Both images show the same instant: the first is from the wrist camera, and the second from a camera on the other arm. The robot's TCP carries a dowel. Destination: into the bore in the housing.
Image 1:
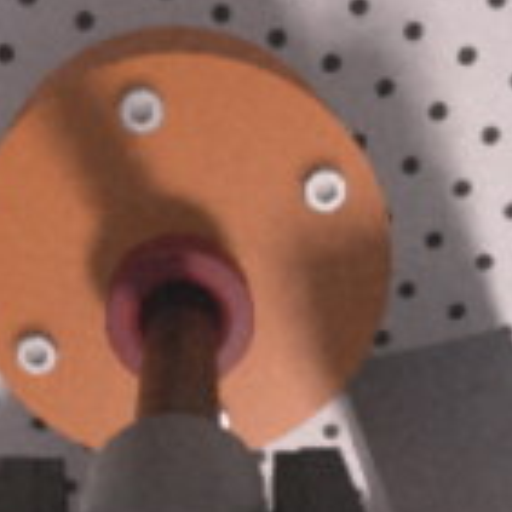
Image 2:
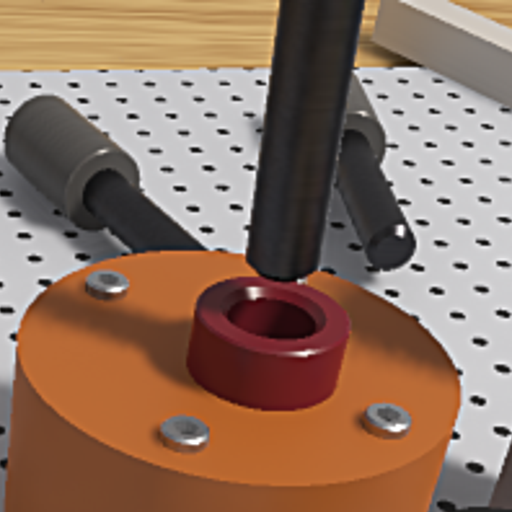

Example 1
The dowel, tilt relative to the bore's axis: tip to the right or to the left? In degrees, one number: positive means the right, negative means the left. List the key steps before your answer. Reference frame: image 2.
Tip at (280, 270)
30 mm back along its center line: (313, 58)
If it were straight, that would be at (324, 59)
The difference has a component of 11.0 px to the left
At about 7.79 px/mm, that's 11.0 / 7.79 = 1.4 mm
Its back end leans asin(1.4 / 30) = 3° that way, so its tip points to the right
=> +3
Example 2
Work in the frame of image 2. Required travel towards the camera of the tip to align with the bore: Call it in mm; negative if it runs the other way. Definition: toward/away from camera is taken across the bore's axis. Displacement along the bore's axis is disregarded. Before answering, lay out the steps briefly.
Image 2: tip at (280, 270), bore at (273, 312)
Image 1: tip at (180, 337), bore at (180, 322)
Let g be the gap along the axis, d the offset away from image 2's camera, and s the offset to the right in image 2
s ≈ -0.2 mm
In image 2 it looks 6.0 mm out along the axis: 0.88 g + 0.47 d = 6.0
In image 1 it looks -0.1 mm across the axis (right is positive): 0.8 d + 0.6 s = -0.1
Solving: g = 6.8 mm, d = 0.0 mm
=> 0.0
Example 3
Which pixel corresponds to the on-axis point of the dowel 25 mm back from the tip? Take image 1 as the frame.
(178, 401)
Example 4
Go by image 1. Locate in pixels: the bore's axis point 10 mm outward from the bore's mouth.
(181, 346)
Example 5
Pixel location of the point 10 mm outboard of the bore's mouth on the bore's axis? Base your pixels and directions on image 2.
(286, 249)
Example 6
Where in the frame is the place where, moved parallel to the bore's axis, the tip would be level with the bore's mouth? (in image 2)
(272, 312)
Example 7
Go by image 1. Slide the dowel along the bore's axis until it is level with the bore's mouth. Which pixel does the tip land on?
(179, 321)
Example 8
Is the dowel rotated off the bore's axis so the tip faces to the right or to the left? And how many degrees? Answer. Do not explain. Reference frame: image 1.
2° right
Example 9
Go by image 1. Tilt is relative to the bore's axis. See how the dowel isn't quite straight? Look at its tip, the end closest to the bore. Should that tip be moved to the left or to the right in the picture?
Left
